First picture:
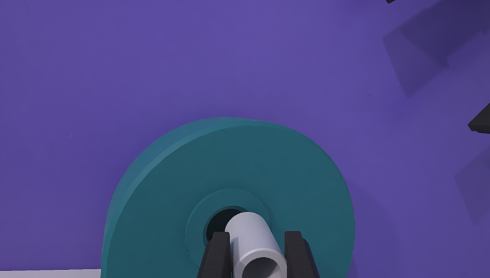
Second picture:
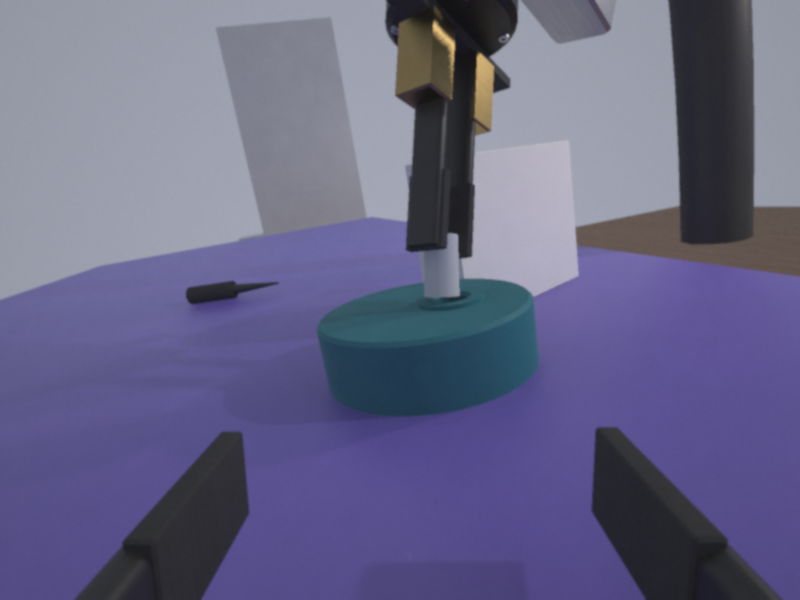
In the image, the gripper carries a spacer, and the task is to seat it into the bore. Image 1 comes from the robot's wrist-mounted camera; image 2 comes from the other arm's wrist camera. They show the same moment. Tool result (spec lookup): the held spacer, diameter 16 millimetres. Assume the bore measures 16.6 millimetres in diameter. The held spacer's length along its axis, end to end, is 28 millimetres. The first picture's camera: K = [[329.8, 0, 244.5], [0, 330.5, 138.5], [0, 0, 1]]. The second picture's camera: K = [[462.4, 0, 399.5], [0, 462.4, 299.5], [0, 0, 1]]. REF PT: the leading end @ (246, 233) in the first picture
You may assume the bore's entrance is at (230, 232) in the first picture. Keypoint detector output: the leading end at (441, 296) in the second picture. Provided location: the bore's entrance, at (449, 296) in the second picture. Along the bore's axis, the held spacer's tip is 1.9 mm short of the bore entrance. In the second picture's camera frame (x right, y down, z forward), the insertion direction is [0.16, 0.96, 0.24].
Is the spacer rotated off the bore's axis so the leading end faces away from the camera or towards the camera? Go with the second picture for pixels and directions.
towards

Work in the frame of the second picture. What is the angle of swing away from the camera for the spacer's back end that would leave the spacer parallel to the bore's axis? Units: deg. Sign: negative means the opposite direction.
-11
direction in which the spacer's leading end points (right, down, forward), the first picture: [-0.14, -0.14, 0.98]
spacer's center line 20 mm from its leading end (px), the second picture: (440, 252)
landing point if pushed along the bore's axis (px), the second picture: (442, 300)

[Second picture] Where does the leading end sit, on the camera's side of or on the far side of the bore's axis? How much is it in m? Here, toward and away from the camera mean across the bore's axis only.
camera's side, 0.0044 m

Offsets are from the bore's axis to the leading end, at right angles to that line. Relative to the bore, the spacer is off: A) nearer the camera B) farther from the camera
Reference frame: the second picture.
A
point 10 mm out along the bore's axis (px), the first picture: (239, 244)
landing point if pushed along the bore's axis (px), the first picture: (244, 231)
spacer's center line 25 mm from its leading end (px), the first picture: (259, 270)

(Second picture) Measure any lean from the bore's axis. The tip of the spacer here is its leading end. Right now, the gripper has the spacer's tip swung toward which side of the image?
Left
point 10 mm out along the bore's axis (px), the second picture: (447, 276)
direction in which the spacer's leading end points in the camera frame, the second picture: [0.04, 1.00, 0.06]
